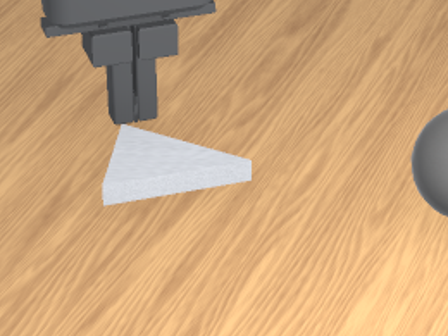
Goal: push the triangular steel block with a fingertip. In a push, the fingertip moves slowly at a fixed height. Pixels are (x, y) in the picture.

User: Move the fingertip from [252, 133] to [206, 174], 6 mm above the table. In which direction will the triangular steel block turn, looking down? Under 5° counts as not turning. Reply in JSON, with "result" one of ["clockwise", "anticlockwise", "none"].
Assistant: {"result": "clockwise"}
